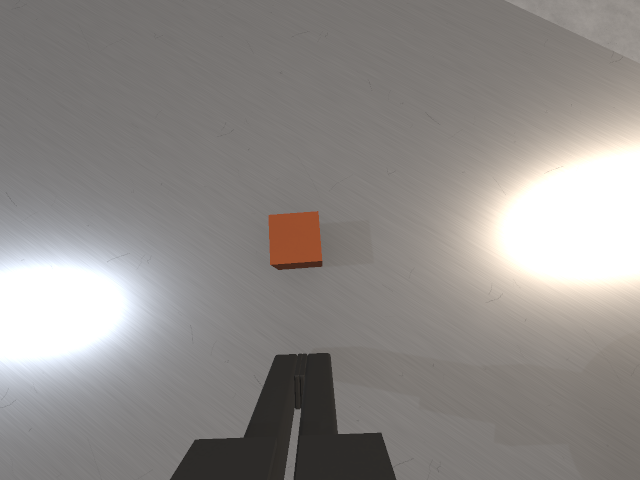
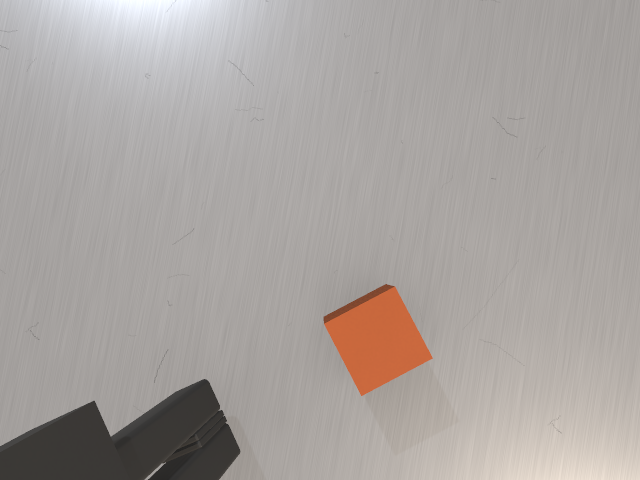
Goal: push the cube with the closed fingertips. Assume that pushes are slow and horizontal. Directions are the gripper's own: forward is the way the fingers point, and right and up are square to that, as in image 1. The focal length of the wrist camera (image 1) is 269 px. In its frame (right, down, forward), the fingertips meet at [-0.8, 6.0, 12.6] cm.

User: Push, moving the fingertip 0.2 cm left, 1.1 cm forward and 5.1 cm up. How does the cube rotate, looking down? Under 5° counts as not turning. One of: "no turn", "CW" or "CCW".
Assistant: no turn

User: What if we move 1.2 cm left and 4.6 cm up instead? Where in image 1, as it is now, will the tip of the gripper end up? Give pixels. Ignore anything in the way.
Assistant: [273, 271]
